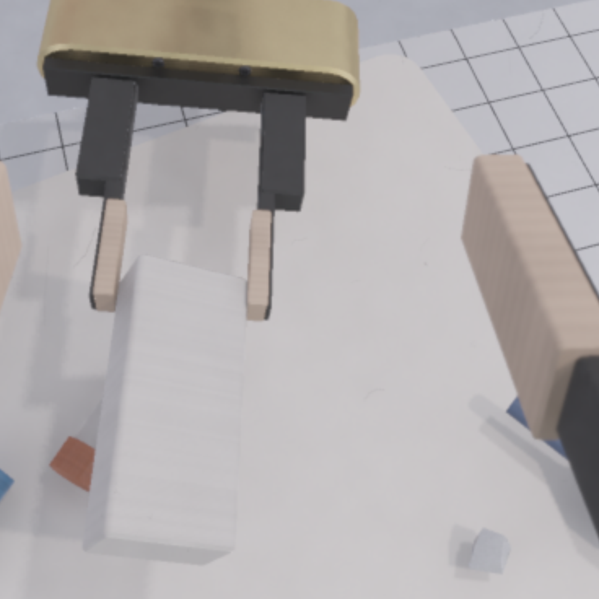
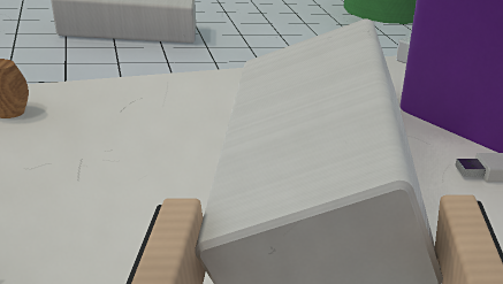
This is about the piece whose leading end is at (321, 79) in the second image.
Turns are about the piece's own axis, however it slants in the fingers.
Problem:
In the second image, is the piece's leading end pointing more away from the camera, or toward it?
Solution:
Away
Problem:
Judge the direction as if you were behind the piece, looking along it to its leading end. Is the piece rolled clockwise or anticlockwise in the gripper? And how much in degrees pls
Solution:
Anticlockwise, 20 deg
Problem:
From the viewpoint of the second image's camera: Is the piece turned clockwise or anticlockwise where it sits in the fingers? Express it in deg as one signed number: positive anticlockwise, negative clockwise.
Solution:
+20
